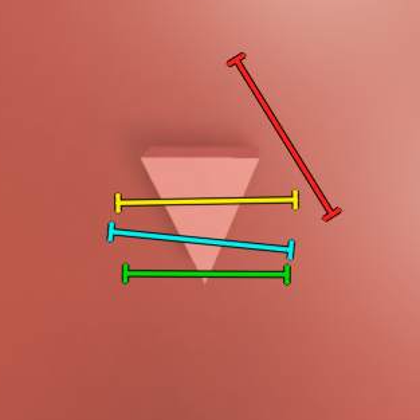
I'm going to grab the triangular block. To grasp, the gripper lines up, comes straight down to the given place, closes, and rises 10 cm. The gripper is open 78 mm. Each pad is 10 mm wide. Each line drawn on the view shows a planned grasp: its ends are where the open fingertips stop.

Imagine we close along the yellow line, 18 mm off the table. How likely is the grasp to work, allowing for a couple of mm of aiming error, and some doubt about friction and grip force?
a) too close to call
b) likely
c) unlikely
b
